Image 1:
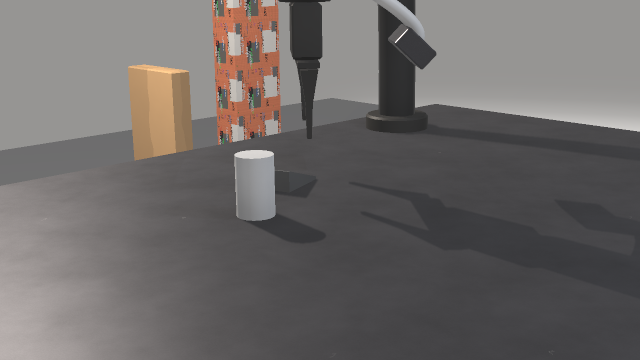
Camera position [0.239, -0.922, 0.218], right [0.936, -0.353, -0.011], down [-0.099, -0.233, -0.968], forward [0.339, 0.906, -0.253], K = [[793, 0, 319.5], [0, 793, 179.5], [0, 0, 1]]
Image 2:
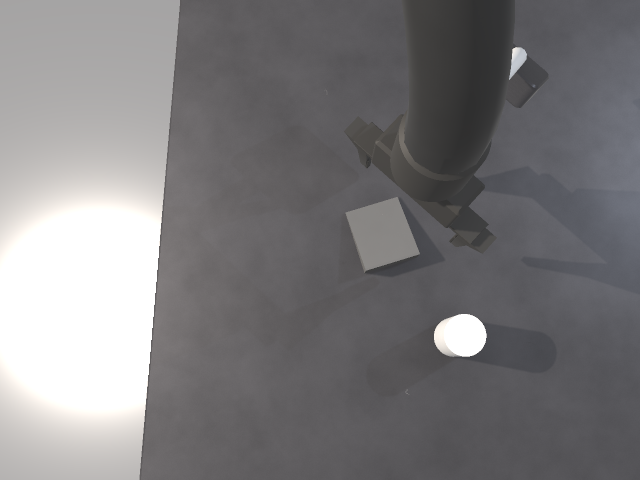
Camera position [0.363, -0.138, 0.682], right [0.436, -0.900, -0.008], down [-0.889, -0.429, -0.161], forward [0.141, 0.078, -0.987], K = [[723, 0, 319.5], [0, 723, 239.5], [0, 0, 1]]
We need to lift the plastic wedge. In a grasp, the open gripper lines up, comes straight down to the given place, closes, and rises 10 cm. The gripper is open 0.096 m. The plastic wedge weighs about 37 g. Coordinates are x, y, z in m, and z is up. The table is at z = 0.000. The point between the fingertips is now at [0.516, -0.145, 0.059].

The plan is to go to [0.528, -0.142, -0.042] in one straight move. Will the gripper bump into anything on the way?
Yes
